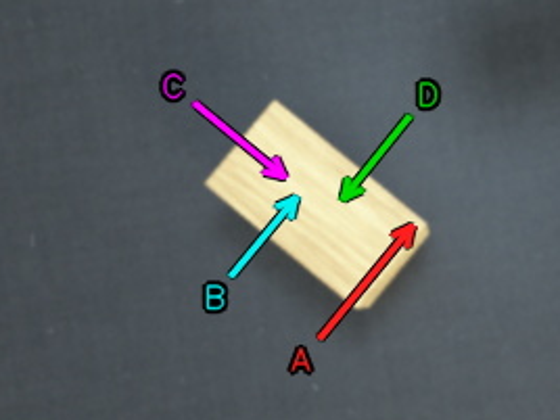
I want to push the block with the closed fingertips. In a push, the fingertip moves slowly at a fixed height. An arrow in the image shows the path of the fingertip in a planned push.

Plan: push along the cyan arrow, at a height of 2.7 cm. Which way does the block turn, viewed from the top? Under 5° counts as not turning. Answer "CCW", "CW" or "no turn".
CW

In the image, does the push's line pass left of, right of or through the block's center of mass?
Left of it

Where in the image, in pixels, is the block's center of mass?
[324, 209]

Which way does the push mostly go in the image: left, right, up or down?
up
